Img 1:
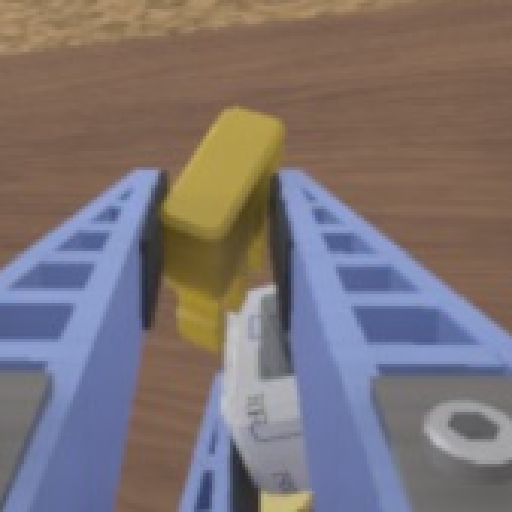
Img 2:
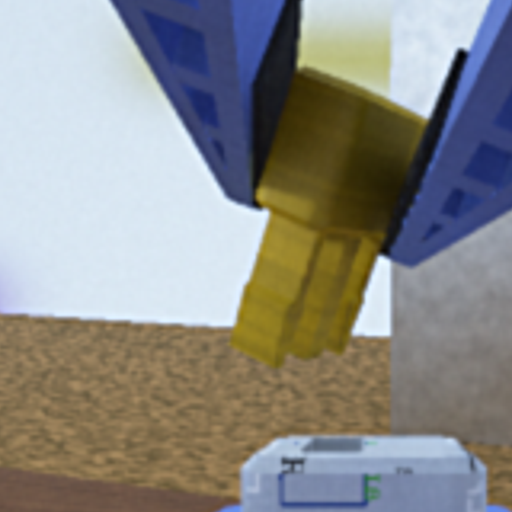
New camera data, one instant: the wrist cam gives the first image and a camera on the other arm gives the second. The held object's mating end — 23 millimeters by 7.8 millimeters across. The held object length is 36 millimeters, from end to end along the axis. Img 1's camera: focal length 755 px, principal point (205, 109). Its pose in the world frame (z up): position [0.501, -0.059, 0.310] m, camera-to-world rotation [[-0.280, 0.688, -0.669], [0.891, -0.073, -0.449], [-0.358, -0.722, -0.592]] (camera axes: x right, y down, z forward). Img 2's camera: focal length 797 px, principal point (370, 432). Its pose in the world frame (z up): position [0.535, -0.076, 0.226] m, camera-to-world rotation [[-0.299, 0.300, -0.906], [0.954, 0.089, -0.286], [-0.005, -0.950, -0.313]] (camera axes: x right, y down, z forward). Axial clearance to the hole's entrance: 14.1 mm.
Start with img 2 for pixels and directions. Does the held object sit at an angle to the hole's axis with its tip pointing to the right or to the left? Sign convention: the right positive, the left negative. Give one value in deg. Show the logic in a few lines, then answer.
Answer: Tip at (290, 349)
30 mm back along its center line: (360, 140)
If it were straight, that would be at (288, 135)
The difference has a component of 70.5 px to the right
At about 7.38 px/mm, that's 70.5 / 7.38 = 9.6 mm
Its back end leans asin(9.6 / 30) = 19° that way, so its tip points to the left
Final answer: -19

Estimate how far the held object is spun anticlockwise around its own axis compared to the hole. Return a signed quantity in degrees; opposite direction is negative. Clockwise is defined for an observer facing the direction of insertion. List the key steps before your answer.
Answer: Across its tip, its midline runs from (268, 338) to (312, 360)
Matched to the hole, that would run from (264, 340) to (315, 358)
So it's rolled about 23° clockwise
Final answer: -23

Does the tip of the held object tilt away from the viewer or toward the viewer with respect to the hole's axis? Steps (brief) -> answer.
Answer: If it were straight, the held object would be seen about 92° from end-on
It's seen about 74° from end-on
Its back end leans 92 - 74 = 18° toward the viewer, so its tip points away from the viewer
Final answer: Away

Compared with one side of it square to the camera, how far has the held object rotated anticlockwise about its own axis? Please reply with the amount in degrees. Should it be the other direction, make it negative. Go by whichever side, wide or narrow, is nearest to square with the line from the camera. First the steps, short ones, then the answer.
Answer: Across its tip, its midline runs from (268, 338) to (312, 360)
Square to the camera, that would run from (264, 340) to (316, 358)
So it's rolled about 26° clockwise
Final answer: -26

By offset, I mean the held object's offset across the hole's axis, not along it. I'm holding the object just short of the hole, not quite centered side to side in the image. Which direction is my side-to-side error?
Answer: Leftward.

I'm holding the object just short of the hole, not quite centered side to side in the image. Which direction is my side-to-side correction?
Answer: Rightward.

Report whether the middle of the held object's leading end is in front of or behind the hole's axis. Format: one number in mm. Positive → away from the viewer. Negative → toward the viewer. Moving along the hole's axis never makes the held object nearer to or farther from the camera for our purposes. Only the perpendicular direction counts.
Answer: -4.3

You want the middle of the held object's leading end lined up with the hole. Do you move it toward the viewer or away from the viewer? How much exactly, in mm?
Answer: Away, 4.3 mm

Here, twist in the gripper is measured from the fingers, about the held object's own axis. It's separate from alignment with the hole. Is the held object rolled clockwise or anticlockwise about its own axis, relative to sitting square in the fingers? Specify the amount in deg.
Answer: Clockwise, 24 degrees
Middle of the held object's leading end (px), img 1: (224, 299)
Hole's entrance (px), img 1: (279, 331)
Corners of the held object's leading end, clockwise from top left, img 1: (227, 250), (265, 264), (220, 354), (179, 337)
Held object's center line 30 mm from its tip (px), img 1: (224, 188)
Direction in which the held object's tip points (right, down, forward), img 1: [0.01, 0.74, 0.67]
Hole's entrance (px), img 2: (334, 444)
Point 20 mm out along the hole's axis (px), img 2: (334, 310)
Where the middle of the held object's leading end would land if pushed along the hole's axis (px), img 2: (291, 447)
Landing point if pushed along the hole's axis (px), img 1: (248, 355)

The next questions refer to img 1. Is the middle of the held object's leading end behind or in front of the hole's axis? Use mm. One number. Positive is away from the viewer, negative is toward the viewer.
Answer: -2.7

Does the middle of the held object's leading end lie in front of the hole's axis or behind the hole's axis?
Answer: In front
